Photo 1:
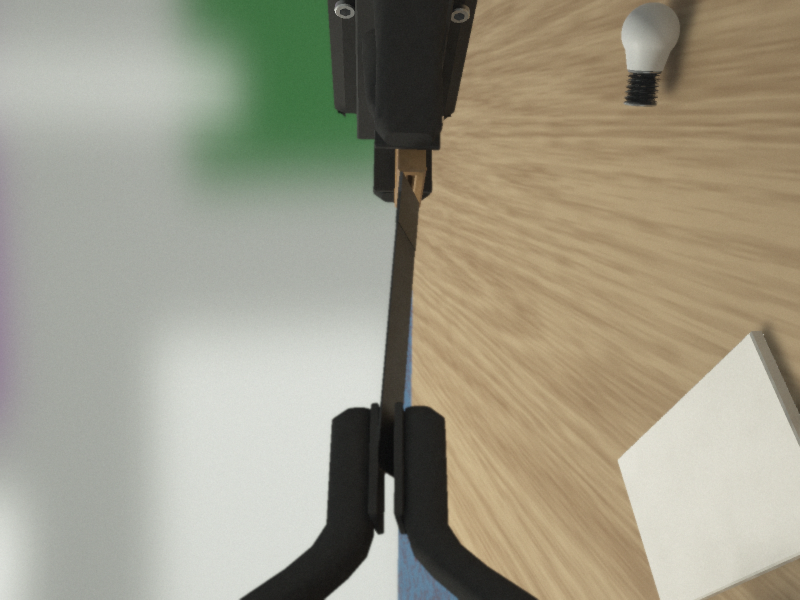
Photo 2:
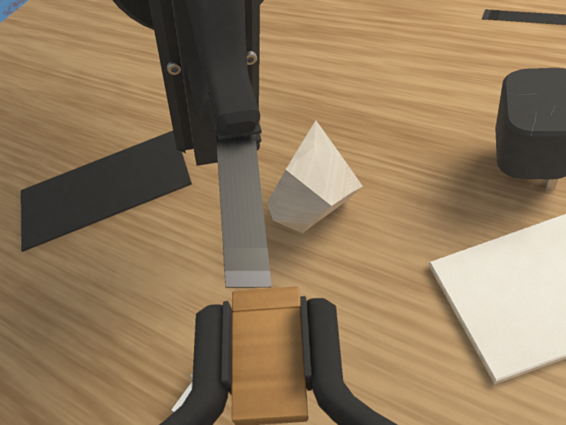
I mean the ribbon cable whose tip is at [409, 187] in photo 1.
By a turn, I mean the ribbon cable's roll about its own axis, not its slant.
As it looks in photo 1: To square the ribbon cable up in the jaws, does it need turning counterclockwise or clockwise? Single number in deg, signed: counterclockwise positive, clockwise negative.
-12

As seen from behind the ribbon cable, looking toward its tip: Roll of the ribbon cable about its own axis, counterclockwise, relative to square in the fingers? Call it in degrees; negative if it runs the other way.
12

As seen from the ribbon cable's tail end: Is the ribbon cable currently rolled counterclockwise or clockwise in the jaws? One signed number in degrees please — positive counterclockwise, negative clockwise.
12
